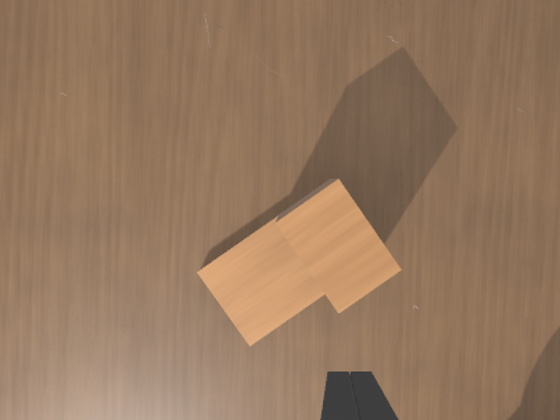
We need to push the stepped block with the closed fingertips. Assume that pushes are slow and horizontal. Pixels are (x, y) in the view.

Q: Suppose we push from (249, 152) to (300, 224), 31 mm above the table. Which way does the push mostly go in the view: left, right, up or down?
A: down

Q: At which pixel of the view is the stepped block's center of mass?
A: (317, 248)

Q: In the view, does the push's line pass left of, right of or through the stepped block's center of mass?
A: Through it

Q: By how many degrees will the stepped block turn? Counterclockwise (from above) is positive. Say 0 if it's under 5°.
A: 0
